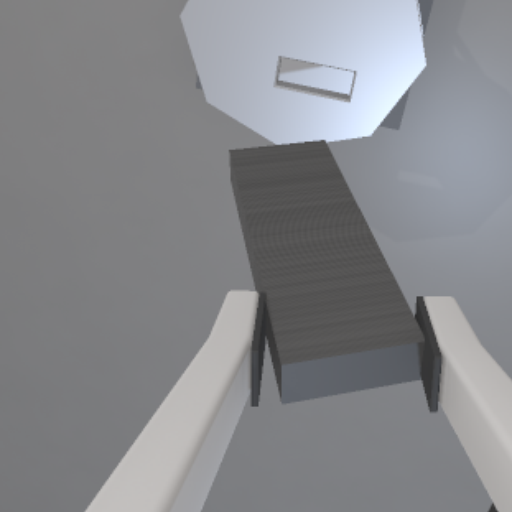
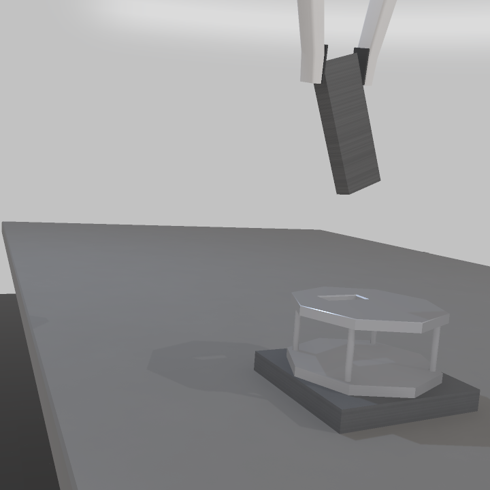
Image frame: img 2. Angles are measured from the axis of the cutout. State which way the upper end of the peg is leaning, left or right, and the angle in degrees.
Left, 16 degrees
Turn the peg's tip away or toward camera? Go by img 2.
toward
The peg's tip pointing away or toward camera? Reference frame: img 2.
away
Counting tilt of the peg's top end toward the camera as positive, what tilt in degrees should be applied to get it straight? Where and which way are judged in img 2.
-13°
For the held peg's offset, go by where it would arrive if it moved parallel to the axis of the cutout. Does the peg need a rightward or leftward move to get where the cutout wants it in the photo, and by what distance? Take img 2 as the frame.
Leftward, 5 mm
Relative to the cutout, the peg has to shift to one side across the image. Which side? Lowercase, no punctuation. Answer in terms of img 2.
left
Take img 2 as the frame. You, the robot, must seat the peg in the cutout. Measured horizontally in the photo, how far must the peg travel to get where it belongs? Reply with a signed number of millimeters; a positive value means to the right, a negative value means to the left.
-5 mm
